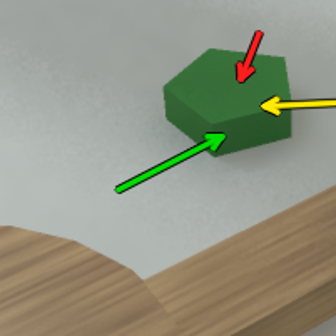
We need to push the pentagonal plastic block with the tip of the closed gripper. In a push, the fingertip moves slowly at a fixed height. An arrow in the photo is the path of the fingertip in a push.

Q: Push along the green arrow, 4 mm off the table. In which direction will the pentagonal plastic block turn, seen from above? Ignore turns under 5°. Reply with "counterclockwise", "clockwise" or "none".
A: counterclockwise
